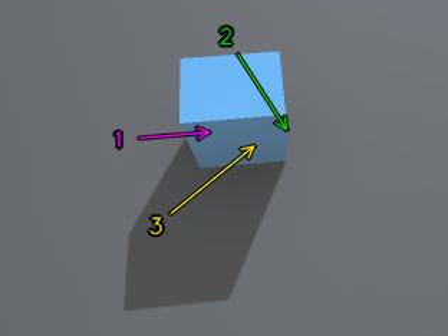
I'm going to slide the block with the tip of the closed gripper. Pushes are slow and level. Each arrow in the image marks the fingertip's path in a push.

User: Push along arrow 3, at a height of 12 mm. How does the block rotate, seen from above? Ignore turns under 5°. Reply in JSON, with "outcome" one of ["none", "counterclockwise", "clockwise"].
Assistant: {"outcome": "counterclockwise"}
